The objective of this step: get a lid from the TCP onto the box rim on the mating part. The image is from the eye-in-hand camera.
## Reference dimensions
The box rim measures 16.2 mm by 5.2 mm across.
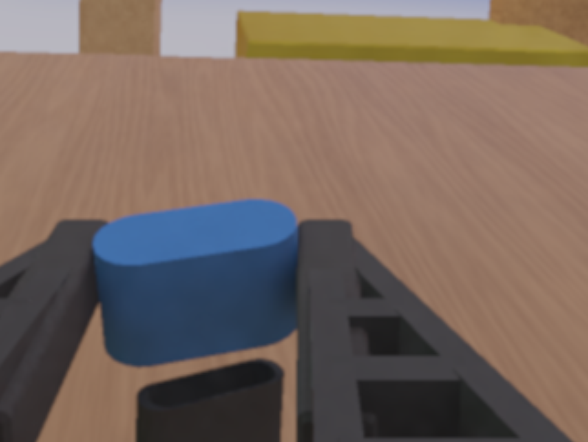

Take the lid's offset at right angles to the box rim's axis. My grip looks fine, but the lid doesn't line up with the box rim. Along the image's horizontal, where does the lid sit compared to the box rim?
To the left of it.
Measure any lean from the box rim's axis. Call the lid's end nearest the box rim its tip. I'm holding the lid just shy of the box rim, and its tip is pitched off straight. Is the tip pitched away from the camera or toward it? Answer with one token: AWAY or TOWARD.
AWAY
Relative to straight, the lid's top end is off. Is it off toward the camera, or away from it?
toward
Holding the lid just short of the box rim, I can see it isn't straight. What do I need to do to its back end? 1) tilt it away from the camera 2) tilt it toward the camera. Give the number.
1
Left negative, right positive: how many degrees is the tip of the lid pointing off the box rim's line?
5°
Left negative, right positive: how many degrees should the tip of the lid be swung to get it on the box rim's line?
-5°
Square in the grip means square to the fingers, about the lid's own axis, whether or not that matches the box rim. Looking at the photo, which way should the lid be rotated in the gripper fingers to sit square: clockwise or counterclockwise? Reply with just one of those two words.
clockwise
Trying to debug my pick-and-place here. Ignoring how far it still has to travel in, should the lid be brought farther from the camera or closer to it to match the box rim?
Closer
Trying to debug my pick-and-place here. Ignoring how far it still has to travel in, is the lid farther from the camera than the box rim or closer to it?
Farther
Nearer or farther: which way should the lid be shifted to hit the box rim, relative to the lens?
Nearer
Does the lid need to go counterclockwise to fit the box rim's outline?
Yes
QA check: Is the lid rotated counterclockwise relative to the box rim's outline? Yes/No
No
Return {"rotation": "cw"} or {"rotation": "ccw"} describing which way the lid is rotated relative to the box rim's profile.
{"rotation": "cw"}
